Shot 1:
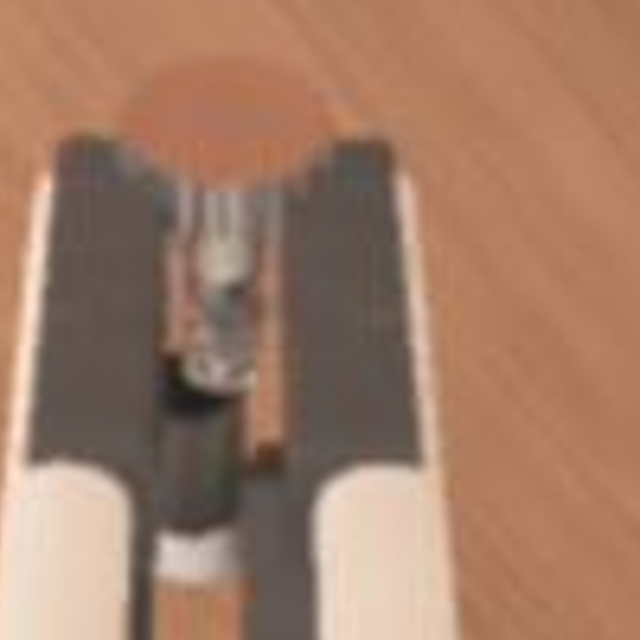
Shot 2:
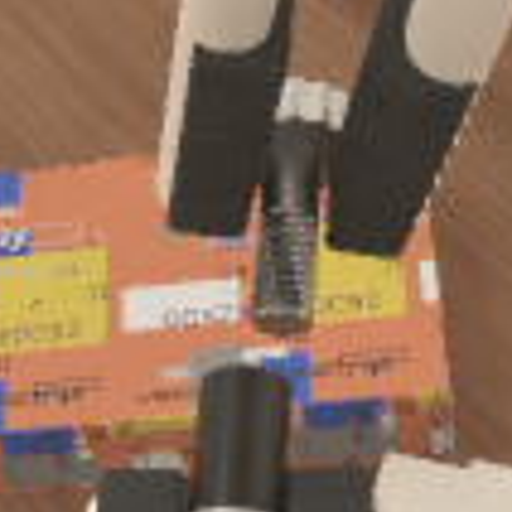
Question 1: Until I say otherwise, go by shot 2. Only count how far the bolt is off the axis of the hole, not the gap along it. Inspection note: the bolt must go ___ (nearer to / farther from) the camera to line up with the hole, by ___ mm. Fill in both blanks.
Farther from, 3.1 mm
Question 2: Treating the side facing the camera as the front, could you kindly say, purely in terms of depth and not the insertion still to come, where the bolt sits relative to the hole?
In front of it
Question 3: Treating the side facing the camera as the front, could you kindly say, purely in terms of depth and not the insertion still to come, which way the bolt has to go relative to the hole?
Toward the back
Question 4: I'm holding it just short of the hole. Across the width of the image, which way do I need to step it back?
To the left.
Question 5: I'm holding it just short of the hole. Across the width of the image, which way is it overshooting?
To the right.
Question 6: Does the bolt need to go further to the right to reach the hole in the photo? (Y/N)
N
